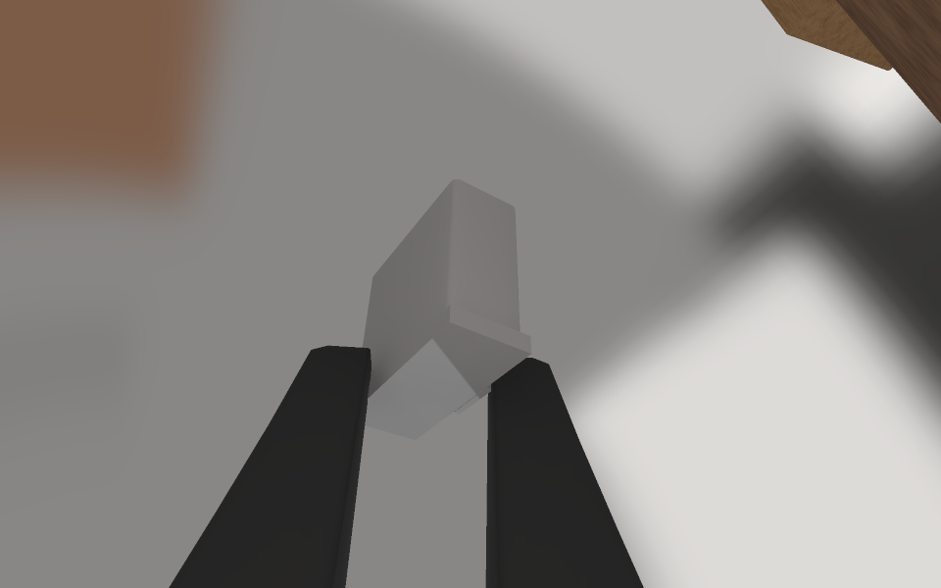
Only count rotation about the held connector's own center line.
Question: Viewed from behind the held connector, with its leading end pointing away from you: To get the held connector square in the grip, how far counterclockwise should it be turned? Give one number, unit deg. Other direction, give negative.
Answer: 28.0
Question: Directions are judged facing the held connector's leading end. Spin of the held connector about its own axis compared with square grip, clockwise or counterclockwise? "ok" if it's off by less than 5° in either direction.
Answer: counterclockwise
